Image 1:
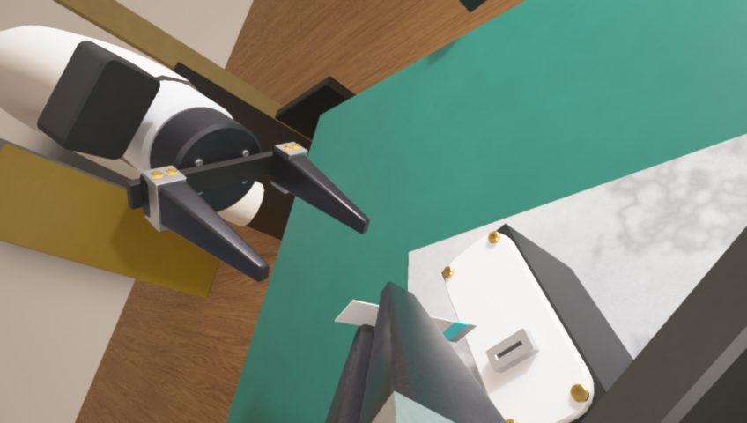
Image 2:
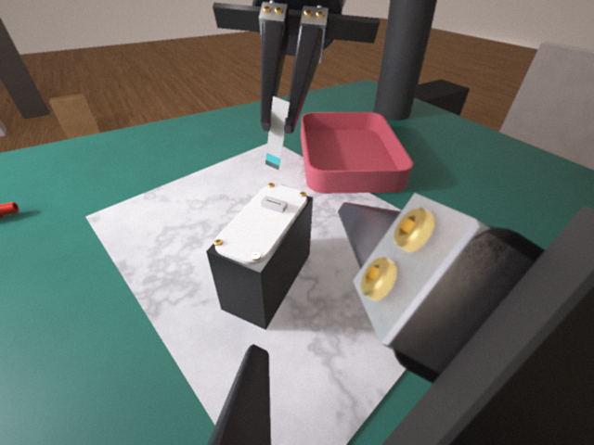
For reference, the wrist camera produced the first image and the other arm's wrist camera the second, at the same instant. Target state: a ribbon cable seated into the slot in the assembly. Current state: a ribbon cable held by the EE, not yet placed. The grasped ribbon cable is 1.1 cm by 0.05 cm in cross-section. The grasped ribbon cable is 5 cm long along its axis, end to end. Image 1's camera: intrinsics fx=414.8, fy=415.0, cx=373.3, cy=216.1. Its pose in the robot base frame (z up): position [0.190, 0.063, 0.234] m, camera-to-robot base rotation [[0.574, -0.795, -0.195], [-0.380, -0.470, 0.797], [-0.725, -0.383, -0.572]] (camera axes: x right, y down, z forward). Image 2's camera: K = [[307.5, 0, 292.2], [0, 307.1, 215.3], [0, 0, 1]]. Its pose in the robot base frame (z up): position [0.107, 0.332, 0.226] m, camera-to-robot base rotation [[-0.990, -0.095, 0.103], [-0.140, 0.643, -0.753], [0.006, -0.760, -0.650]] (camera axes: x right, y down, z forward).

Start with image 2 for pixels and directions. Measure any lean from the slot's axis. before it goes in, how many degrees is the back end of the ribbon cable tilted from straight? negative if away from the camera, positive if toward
+5.3°
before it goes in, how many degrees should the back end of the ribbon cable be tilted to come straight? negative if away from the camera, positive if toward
-5.3°
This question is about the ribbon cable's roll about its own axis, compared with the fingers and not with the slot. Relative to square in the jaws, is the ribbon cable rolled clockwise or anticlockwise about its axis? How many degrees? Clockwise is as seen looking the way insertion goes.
Clockwise, 20.4°
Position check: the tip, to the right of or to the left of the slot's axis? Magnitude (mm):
Left, 0.4 mm
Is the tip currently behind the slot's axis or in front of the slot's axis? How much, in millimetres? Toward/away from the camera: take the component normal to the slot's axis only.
Behind, 1.5 mm
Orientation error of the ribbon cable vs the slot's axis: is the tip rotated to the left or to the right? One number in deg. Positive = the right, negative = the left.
-8.5
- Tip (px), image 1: [466, 334]
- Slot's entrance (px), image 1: [508, 349]
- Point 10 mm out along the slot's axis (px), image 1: [494, 344]
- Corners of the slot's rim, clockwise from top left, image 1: [495, 355], [519, 340], [521, 344], [497, 358]
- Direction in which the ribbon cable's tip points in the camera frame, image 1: [0.83, 0.28, 0.48]
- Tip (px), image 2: [271, 167]
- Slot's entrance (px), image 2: [273, 201]
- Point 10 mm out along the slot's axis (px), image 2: [273, 191]
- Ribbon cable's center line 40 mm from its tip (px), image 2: [279, 114]
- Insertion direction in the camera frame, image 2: [-0.01, 0.76, 0.65]
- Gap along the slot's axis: 30.1 mm
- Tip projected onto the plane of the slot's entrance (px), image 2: [273, 200]
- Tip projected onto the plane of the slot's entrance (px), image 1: [511, 351]
